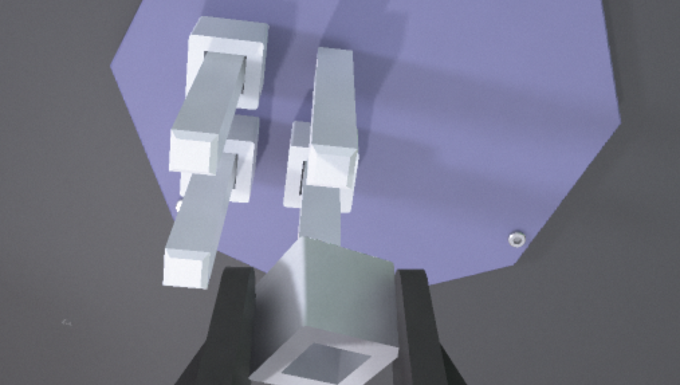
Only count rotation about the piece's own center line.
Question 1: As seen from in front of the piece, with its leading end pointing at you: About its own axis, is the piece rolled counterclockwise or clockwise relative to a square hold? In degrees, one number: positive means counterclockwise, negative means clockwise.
29.6
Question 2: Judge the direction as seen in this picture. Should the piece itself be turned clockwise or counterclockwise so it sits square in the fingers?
Counterclockwise
